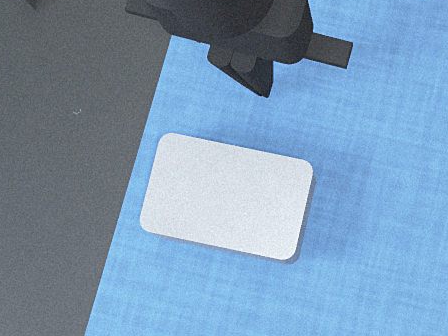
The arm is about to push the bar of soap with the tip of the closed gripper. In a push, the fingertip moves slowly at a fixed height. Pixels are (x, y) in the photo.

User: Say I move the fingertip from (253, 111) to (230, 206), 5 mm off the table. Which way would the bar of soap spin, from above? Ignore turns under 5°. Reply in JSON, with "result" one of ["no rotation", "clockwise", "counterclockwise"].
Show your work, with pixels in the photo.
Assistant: In the photo, it goes mostly down.
The center of mass is at (230, 199).
The push's line passes through the center of mass.
Pushing down, through the center of mass, slides it with almost no turn.
Answer: {"result": "no rotation"}
